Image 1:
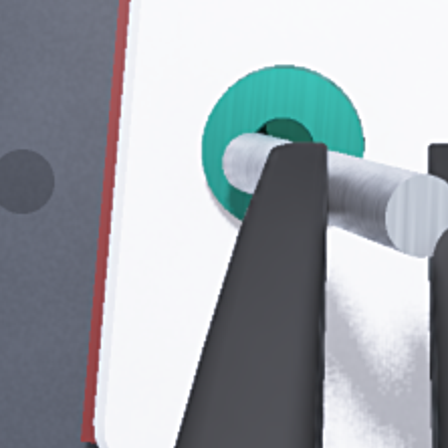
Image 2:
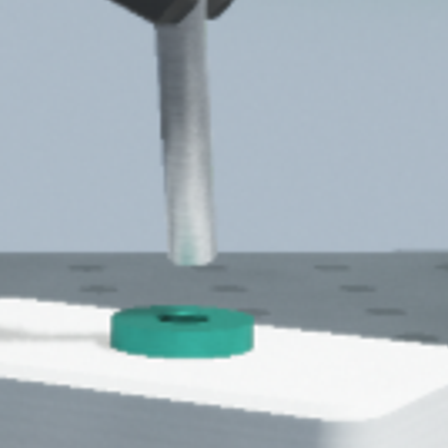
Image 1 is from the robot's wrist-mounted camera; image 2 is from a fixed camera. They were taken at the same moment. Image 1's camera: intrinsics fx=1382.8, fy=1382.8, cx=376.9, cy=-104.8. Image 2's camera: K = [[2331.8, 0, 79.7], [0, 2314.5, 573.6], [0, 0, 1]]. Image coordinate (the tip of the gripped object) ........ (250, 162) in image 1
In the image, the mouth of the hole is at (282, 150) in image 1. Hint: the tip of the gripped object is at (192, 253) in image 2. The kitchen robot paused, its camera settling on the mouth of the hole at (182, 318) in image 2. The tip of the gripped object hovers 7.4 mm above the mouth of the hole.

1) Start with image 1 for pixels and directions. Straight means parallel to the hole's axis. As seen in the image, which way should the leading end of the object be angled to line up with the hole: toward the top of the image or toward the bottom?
top

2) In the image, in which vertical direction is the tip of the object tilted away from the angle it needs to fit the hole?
Down
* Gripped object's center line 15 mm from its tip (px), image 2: (186, 142)
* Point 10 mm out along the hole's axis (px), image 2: (184, 235)

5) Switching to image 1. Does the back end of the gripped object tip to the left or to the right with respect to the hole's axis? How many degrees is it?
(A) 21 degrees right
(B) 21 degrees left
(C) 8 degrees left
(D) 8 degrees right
A

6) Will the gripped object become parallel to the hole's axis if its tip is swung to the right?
Yes
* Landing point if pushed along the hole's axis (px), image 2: (191, 314)
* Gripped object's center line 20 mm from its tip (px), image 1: (315, 182)
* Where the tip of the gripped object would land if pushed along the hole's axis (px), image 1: (257, 149)

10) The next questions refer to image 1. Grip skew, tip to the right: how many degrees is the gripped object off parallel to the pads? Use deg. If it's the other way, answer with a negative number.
-21

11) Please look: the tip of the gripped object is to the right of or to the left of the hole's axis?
Left

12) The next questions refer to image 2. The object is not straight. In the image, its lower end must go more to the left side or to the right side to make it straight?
left

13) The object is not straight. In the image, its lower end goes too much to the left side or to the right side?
right
